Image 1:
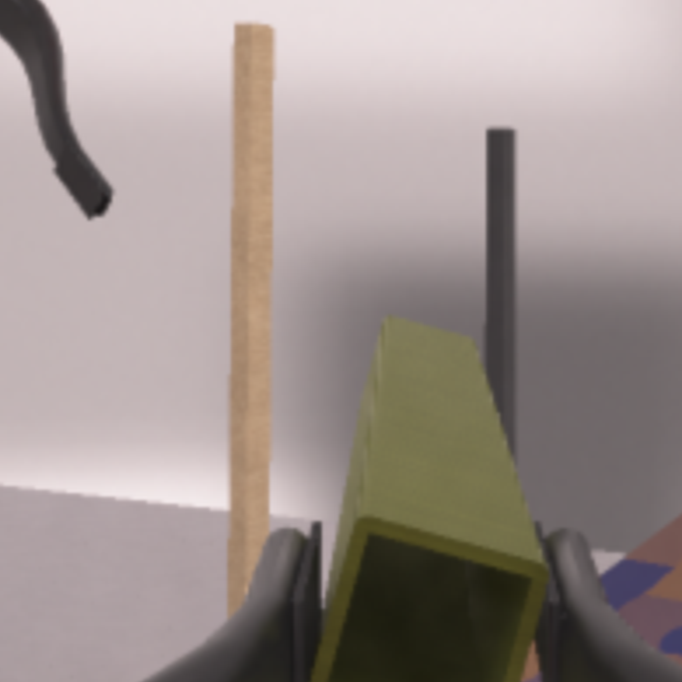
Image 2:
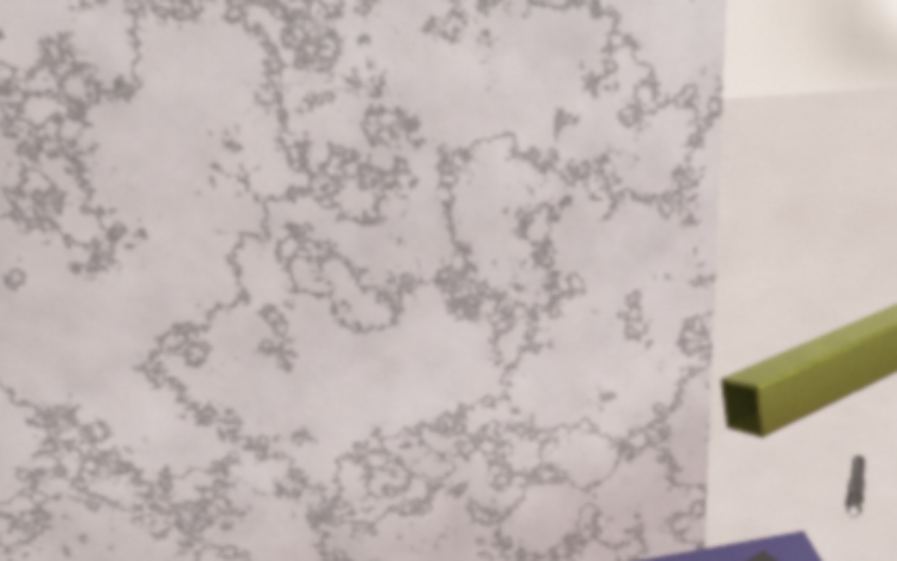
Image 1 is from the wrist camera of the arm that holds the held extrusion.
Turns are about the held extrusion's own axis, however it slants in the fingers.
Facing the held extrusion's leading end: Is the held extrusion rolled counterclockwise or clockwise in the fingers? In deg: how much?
15° counterclockwise
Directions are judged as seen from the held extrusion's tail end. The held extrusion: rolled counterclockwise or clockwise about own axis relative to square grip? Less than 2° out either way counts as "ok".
clockwise
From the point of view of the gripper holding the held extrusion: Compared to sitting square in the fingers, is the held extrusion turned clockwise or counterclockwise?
clockwise
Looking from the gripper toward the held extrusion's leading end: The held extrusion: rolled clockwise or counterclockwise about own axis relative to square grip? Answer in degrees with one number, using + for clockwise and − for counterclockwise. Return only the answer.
15
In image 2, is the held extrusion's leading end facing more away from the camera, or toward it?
toward
